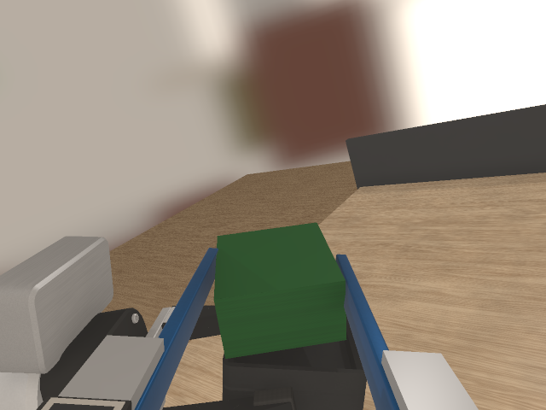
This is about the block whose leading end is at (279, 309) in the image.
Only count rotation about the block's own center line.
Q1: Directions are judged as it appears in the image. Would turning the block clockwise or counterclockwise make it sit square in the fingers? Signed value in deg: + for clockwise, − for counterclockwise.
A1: 8
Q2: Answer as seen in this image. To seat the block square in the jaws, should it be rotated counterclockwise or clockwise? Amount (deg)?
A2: 8 deg clockwise
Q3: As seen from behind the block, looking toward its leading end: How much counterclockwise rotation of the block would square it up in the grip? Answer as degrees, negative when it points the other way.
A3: -8
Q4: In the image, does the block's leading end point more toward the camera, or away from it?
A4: Away
